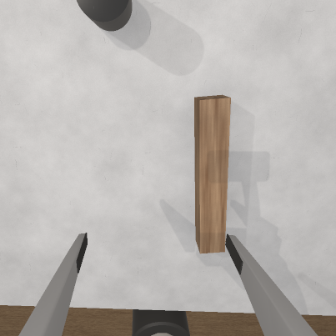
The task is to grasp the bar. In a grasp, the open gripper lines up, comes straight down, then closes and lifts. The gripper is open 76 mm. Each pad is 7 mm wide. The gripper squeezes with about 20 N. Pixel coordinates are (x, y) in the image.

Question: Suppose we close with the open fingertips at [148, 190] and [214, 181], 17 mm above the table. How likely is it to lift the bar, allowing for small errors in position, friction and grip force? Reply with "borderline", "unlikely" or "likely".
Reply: unlikely
